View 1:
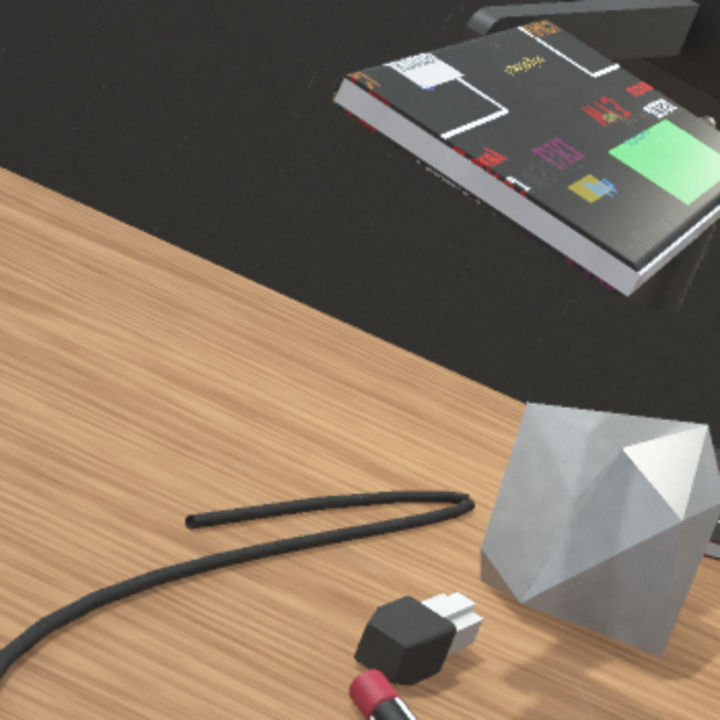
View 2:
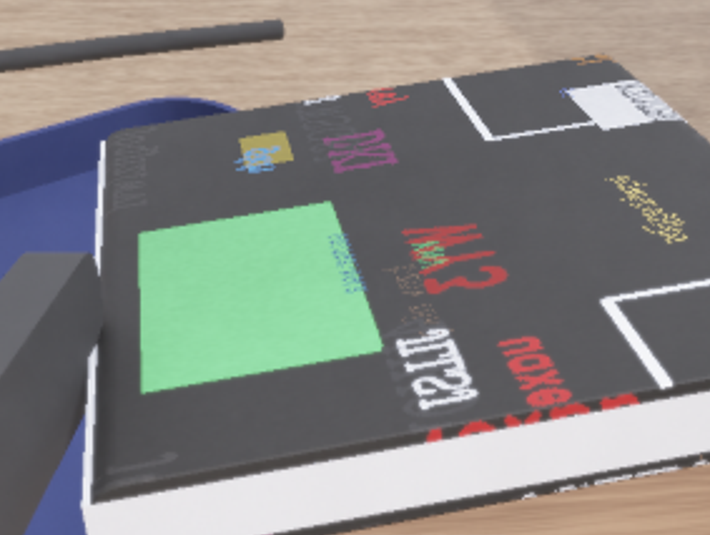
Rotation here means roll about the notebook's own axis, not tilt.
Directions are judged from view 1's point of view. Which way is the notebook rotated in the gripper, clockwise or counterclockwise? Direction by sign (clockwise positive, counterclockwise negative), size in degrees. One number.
7
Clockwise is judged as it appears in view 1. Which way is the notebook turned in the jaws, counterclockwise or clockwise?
Clockwise
